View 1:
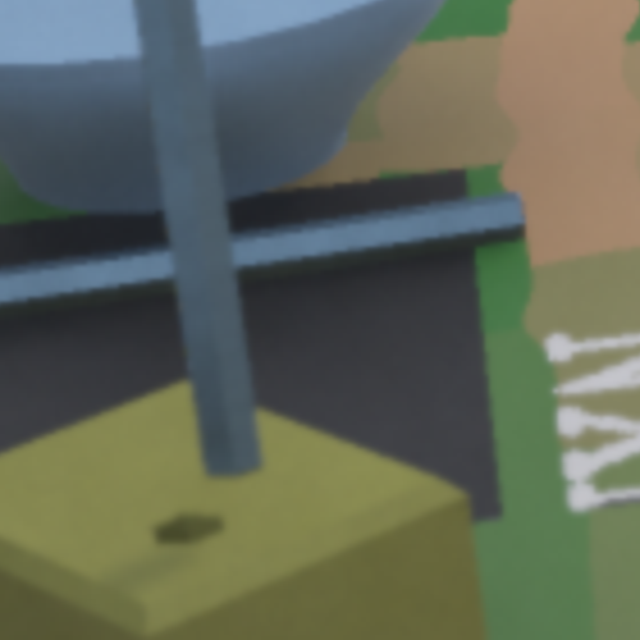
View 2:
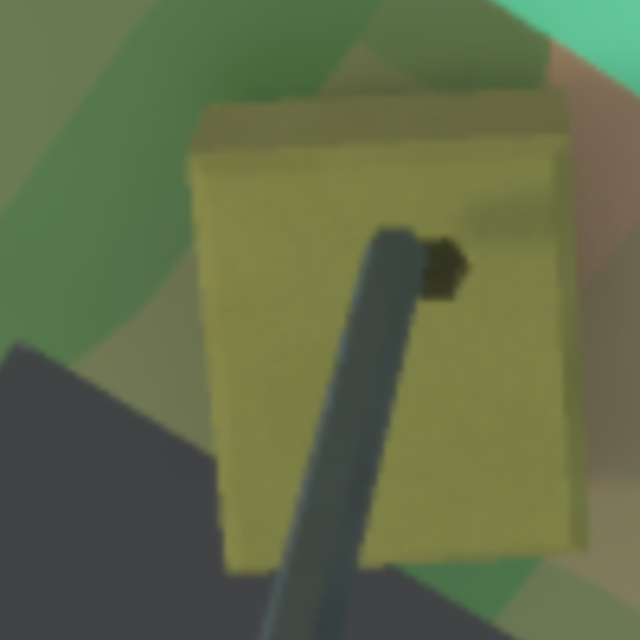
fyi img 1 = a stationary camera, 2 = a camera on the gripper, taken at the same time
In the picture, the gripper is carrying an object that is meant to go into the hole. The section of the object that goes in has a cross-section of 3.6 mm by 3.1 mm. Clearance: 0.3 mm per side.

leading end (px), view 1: (233, 470)
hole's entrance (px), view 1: (187, 528)
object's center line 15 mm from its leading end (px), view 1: (193, 199)
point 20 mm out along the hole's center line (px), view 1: (129, 182)
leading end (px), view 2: (396, 250)
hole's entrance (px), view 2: (435, 269)
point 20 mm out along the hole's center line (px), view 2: (427, 397)
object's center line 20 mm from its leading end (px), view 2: (355, 415)
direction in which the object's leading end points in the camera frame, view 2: [0.02, -0.41, 0.91]
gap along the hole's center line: 3.4 mm
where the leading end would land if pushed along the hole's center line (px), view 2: (398, 231)
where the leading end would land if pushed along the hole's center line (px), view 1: (242, 527)
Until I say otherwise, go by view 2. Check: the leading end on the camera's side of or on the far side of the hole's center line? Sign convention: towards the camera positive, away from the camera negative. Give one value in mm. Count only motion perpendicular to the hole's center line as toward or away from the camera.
2.1
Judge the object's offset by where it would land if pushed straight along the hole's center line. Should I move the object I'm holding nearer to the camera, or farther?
I should move it farther.
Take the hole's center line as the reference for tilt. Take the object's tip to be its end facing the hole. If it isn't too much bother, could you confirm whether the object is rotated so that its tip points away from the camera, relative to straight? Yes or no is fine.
No
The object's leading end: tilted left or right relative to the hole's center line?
right
